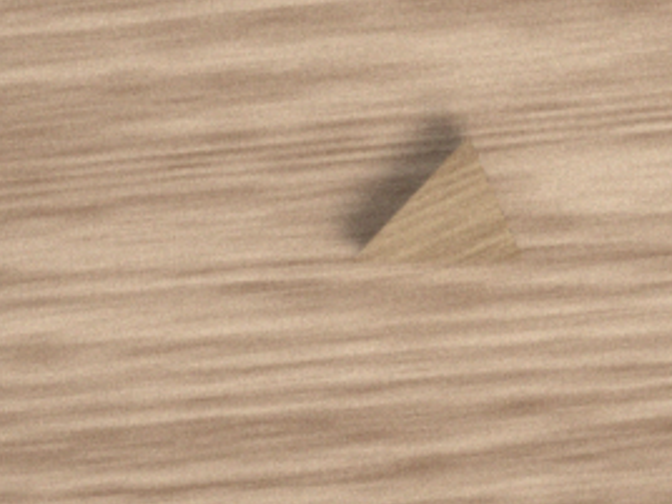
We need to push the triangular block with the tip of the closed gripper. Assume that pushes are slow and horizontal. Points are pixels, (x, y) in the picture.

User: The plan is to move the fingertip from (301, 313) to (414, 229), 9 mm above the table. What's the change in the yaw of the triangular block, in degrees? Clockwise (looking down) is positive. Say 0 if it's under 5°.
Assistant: 24
